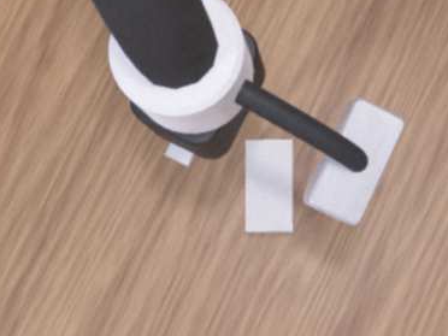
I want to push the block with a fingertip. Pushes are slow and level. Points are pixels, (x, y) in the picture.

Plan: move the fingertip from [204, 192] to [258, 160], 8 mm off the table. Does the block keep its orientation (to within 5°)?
No.
